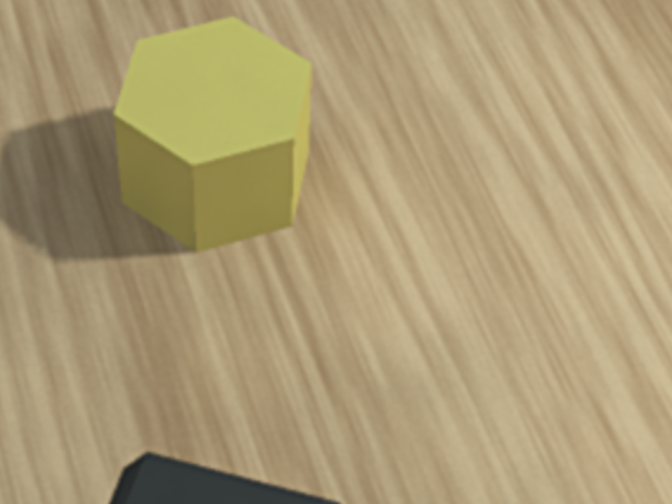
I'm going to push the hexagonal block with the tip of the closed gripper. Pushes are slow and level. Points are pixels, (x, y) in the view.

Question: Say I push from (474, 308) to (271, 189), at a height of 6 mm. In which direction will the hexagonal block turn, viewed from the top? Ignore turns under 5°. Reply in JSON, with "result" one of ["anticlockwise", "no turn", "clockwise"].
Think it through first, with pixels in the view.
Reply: In the view, it goes mostly left.
The center of mass is at (215, 134). Projected to the push's height, it's at (215, 155).
The push's line passes through the center of mass.
Pushing left, through the center of mass, slides it with almost no turn.
Answer: {"result": "no turn"}
